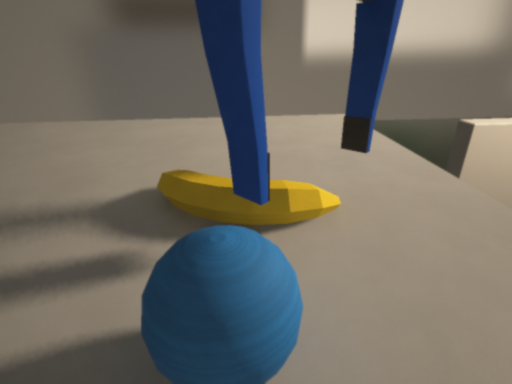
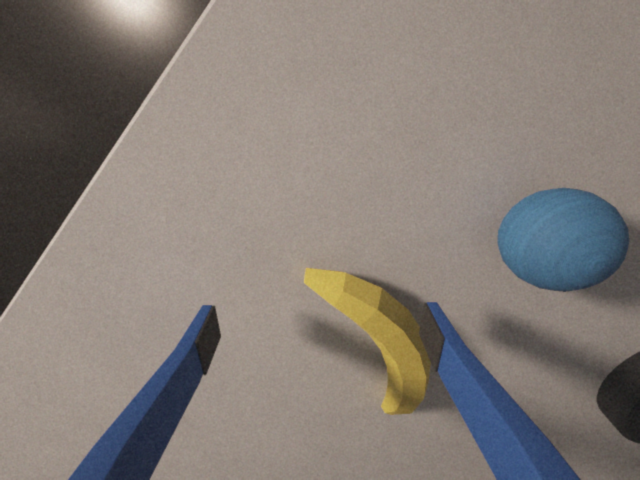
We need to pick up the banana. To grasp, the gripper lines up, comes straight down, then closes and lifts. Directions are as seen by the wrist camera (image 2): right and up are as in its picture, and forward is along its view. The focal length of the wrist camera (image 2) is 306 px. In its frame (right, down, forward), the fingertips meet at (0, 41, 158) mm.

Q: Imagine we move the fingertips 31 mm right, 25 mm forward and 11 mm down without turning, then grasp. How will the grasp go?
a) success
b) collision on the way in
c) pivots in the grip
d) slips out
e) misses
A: a

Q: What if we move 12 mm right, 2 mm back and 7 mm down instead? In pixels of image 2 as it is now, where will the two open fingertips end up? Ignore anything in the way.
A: (241, 335) and (446, 332)

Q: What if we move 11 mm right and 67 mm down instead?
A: (239, 450) and (442, 446)

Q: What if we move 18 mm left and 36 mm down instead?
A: (184, 390) and (386, 388)
